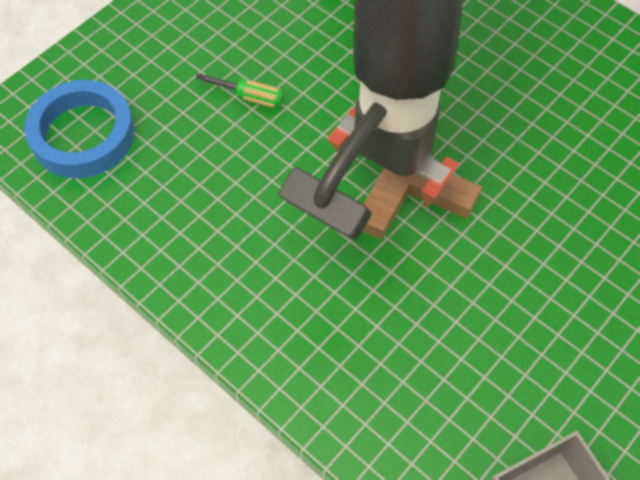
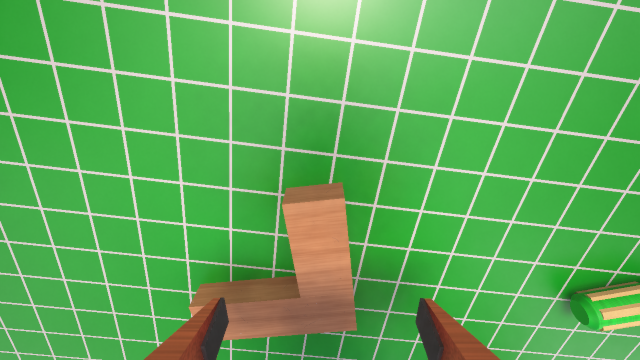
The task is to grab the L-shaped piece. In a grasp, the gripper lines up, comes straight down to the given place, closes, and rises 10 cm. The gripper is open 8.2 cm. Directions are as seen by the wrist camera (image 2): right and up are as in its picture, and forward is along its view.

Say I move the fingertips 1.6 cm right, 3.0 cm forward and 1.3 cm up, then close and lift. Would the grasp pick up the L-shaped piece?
Yes
